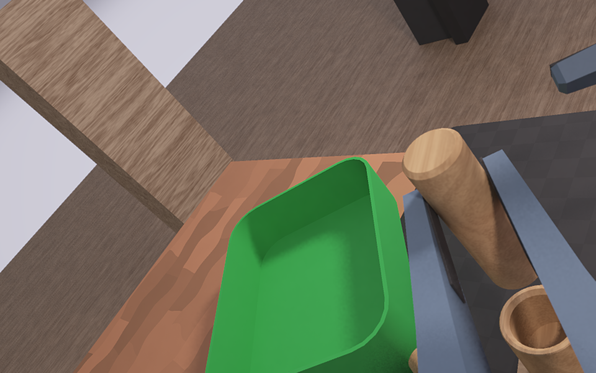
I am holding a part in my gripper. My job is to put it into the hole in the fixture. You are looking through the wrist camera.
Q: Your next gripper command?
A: Swing the part's back end 3 deg to the right and 3 deg away from the viewer, pivoting on its tip. Move the part 3 mm to the left. Then guide it straight in.
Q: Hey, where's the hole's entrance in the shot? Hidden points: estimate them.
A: x=538, y=318
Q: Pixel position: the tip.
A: x=516, y=267
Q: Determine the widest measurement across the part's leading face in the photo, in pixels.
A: 47 px
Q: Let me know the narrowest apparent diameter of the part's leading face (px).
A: 38 px
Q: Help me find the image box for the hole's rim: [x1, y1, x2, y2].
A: [507, 292, 571, 346]
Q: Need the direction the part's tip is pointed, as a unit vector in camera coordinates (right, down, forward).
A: [0.61, 0.59, 0.53]
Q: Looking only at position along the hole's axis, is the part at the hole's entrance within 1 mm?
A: no
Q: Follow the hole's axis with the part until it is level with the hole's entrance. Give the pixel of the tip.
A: x=546, y=314
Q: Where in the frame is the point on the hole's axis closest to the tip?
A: x=508, y=271
